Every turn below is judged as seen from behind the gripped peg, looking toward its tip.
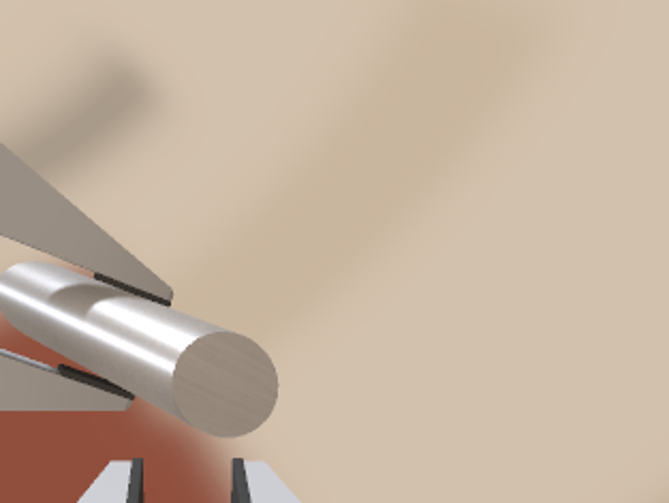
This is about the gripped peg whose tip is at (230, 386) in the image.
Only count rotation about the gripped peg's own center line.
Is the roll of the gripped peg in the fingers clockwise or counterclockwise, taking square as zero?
Counterclockwise
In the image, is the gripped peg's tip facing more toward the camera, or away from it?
Toward
